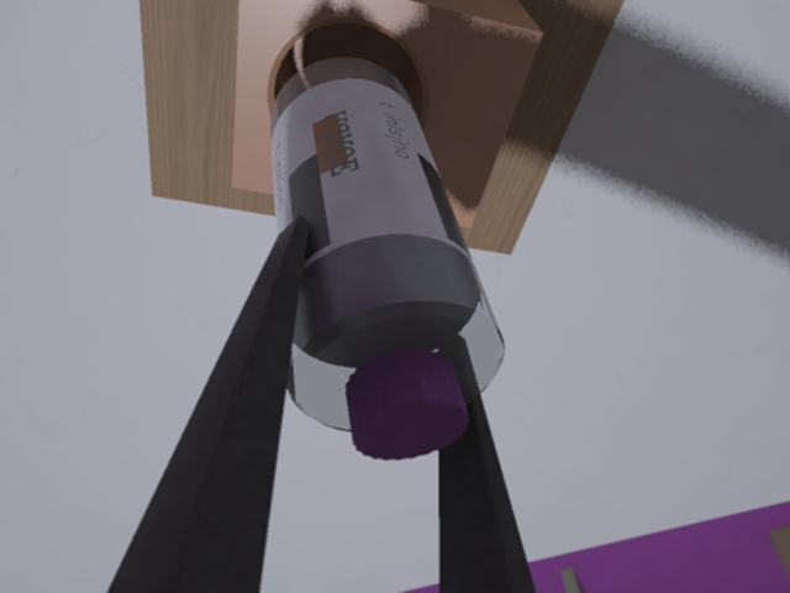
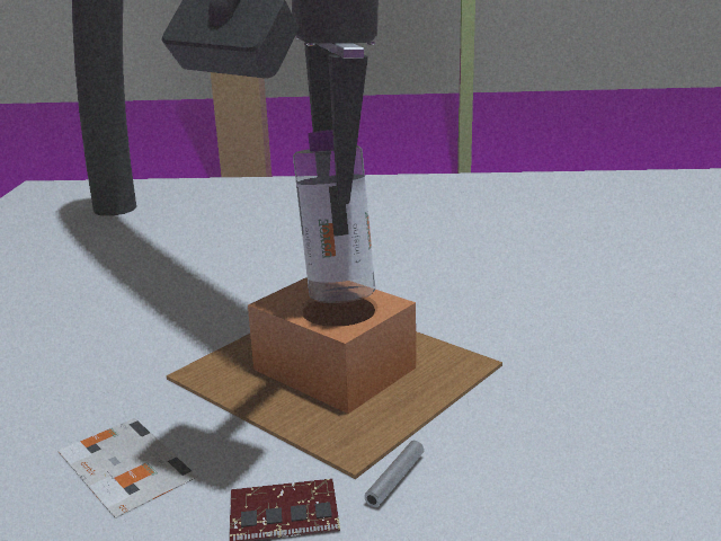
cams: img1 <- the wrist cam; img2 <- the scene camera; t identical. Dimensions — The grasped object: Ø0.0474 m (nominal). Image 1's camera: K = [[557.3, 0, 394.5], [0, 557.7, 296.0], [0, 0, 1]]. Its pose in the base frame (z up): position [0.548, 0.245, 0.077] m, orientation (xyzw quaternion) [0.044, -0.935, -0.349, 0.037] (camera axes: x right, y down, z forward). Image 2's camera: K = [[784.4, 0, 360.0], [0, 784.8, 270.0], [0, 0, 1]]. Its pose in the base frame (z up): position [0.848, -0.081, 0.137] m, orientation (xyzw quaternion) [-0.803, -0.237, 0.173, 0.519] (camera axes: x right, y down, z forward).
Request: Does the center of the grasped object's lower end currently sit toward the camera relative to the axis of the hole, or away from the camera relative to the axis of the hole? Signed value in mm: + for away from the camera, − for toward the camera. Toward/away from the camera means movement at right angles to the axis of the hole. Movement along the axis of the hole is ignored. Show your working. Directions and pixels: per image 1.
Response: Image 1: leading end at (342, 124), hole at (349, 104)
Image 2: leading end at (342, 294), hole at (338, 308)
Let g be the gap along the axis, d the offset away from image 1's camera, and s the offset to the right in image 1
s ≈ -1.8 mm
In image 1 it looks 6.5 mm out along the axis: 0.38 g + 0.93 d + 0.01 s = 6.5
In image 2 it looks 9.7 mm out along the axis: 0.9 g + 0.35 d + 0.27 s = 9.7
Solving: g = 10.2 mm, d = 2.8 mm
So: 2.8
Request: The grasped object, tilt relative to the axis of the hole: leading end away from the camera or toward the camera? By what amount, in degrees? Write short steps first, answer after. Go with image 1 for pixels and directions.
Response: Leading end at (342, 124)
50 mm back along its center line: (364, 221)
If it were straight, that would be at (336, 204)
The difference has a component of 17.0 px away from the camera
At about 3.15 px/mm, that's 17.0 / 3.15 = 5.4 mm
Its rear end leans asin(5.4 / 50) = 6° that way, so its leading end points toward the camera
So: 6° toward
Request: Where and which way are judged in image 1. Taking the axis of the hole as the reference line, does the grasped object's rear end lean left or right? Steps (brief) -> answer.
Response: Leading end at (342, 124)
50 mm back along its center line: (364, 221)
If it were straight, that would be at (336, 204)
The difference has a component of 29.1 px right
At about 3.71 px/mm, that's 29.1 / 3.71 = 7.8 mm
Its rear end leans asin(7.8 / 50) = 9° that way, so its leading end points left
So: right
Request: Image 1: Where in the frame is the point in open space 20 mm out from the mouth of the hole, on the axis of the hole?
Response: (347, 129)
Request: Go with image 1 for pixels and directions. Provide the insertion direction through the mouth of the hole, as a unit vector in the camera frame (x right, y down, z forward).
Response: [-0.04, -0.66, 0.75]
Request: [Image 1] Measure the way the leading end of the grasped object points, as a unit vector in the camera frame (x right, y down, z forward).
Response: [-0.18, -0.74, 0.65]
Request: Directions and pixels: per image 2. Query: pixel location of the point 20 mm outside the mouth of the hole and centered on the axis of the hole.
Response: (337, 282)
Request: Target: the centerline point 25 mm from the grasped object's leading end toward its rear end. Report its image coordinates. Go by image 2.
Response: (339, 260)
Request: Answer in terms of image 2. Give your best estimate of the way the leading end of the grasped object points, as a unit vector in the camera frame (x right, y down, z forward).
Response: [0.10, 0.97, 0.23]
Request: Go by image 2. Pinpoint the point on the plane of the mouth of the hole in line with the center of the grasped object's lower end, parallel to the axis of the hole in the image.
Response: (343, 307)
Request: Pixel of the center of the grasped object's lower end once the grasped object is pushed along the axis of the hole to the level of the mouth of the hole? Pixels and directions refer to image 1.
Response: (343, 112)
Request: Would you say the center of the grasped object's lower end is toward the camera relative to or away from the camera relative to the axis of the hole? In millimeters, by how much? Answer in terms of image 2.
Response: 1.2 mm away
